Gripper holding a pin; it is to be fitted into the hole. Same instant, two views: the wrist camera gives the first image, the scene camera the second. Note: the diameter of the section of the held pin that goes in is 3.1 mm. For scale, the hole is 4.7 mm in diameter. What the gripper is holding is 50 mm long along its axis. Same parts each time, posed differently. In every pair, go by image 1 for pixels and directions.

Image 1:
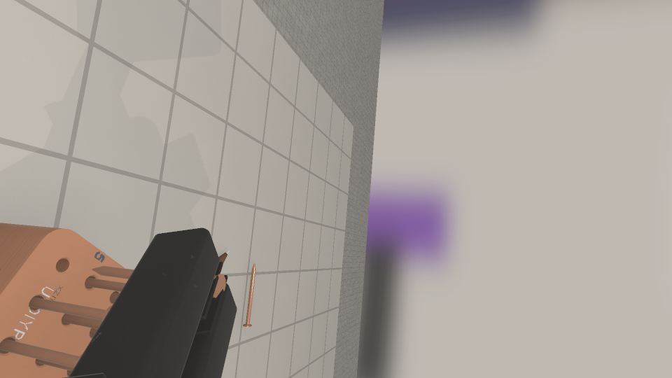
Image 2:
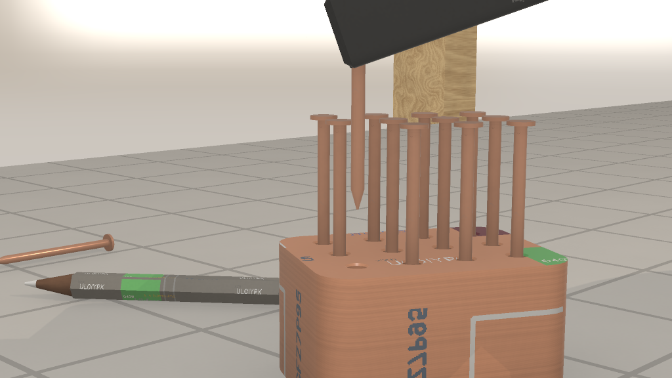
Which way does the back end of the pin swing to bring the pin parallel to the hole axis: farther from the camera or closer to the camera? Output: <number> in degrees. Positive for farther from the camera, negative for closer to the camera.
0
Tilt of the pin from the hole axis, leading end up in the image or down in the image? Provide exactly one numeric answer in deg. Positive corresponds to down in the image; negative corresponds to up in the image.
0
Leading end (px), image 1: (92, 269)

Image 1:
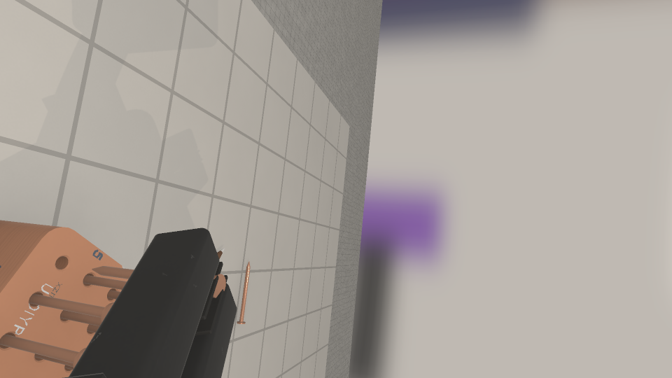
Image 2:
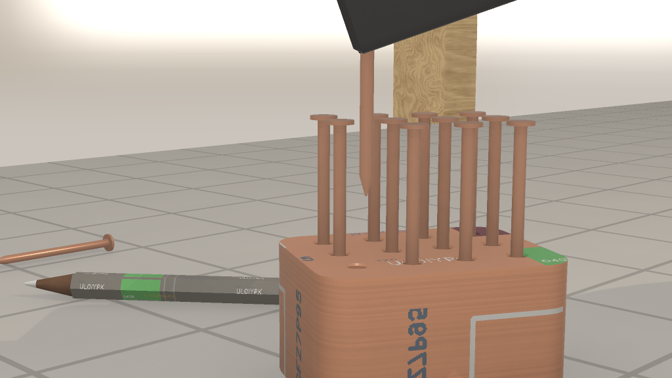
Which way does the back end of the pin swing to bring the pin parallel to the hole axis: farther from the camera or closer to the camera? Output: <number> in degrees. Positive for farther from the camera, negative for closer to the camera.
1
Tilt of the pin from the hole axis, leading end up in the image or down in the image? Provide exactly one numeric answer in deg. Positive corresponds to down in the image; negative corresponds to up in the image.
1
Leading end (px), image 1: (92, 269)
